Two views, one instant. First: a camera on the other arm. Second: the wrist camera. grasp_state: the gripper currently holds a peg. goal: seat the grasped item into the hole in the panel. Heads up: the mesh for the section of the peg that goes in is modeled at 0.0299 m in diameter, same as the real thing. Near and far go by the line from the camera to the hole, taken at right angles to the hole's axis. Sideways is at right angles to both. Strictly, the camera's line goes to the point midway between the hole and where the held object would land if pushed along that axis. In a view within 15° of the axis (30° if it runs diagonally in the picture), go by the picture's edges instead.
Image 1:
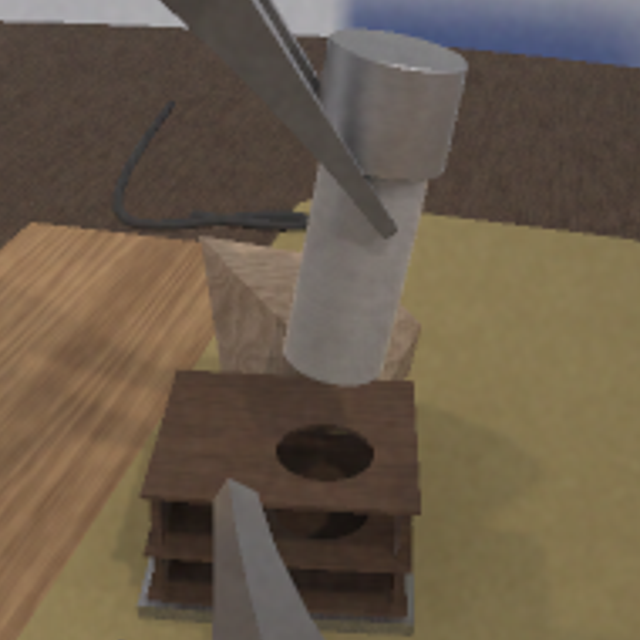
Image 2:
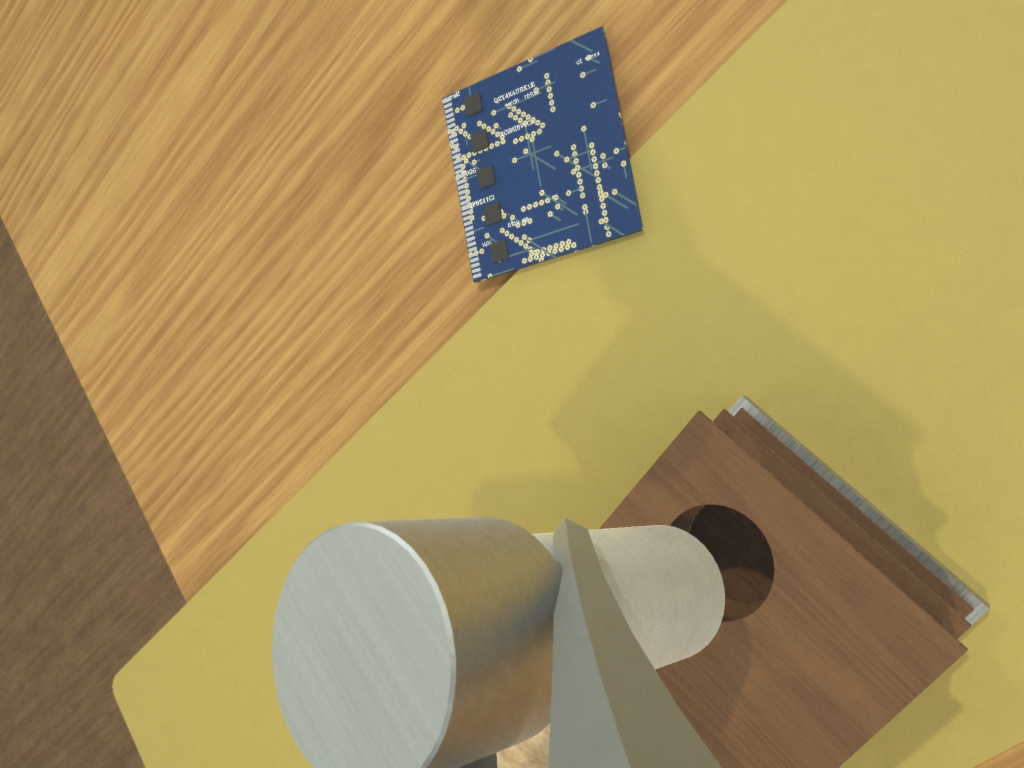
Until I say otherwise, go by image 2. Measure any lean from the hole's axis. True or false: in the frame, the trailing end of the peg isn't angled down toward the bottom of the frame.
True
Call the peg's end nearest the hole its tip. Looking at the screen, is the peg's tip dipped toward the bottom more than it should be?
Yes
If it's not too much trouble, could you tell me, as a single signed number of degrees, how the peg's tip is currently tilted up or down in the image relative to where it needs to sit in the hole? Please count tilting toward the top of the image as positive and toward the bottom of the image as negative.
-8.3°
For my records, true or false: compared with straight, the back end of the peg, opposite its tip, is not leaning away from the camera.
False
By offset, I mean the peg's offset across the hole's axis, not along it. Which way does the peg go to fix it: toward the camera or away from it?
Toward the camera, 2.3 mm.
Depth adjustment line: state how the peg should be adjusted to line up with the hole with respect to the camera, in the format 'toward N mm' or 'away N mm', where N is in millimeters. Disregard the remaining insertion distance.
toward 2.3 mm
